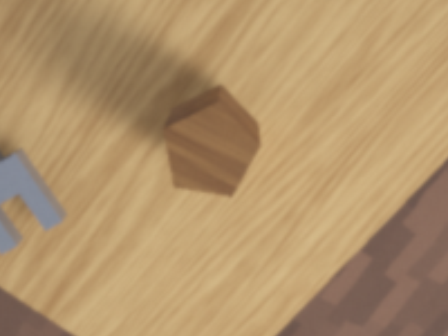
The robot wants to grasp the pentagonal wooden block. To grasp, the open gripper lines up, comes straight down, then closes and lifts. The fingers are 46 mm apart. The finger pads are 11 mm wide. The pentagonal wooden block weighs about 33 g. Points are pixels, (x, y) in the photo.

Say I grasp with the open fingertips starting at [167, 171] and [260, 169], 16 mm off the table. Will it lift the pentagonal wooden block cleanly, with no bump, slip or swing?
Yes
